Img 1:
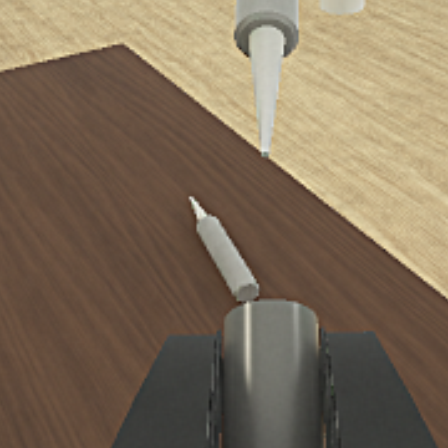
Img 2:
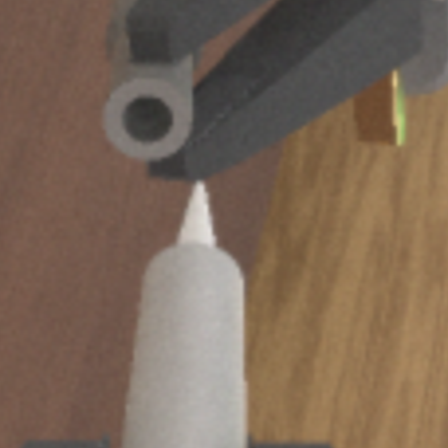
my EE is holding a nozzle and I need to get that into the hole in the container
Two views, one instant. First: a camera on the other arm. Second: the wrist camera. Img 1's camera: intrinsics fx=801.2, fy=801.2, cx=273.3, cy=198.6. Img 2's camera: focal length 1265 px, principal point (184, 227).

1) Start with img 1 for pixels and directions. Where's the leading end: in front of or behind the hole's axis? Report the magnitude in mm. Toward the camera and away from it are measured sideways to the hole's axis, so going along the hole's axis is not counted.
in front, 9.0 mm
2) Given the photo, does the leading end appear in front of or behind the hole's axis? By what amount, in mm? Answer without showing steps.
in front, 9.0 mm
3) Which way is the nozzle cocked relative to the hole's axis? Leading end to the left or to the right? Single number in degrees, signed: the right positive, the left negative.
-1
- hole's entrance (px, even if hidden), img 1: (271, 323)
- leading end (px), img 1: (265, 154)
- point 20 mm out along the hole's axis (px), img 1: (269, 224)
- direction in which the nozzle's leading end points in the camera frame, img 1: [0.00, 0.78, -0.63]
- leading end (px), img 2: (199, 187)
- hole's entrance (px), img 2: (147, 119)
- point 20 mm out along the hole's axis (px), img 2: (143, 166)
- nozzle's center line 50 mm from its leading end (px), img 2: (188, 359)
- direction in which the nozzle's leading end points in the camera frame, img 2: [0.04, -0.44, 0.90]
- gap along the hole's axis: 28.9 mm
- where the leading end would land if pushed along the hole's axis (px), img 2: (198, 116)
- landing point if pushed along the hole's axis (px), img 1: (267, 295)
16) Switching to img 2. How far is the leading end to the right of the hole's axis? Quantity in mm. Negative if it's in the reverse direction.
9.0
